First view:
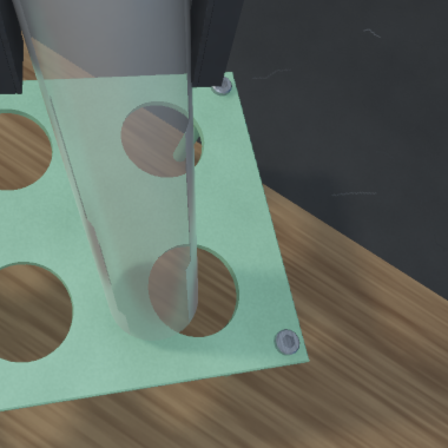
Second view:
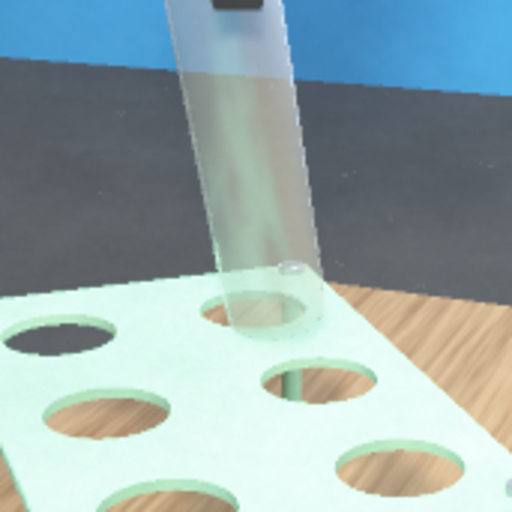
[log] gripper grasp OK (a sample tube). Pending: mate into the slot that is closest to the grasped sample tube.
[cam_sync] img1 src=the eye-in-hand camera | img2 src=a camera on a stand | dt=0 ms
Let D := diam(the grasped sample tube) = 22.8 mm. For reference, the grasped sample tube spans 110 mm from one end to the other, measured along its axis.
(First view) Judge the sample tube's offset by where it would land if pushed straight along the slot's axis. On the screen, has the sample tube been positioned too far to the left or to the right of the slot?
It has been positioned too far to the left.

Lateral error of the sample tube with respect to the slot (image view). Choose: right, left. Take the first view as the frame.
Left

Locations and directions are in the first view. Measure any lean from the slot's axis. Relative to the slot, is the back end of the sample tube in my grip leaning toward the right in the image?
No

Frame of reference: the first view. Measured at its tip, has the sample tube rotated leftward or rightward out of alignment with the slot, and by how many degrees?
Rightward, 16°

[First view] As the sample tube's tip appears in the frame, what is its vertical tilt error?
Tip tilted down

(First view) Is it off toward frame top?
No

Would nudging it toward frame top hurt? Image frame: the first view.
No

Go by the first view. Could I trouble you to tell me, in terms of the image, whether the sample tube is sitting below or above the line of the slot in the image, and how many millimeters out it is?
Below, 3.8 mm
